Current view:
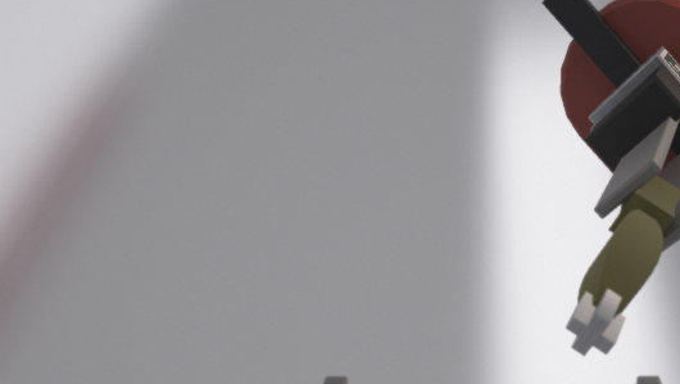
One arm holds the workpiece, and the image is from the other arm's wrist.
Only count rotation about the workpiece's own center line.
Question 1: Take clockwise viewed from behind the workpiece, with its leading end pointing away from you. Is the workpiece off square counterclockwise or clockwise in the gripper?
Clockwise
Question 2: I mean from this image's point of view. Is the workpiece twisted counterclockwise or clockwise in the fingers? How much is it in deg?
Counterclockwise, 16°
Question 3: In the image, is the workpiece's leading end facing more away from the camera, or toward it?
Toward
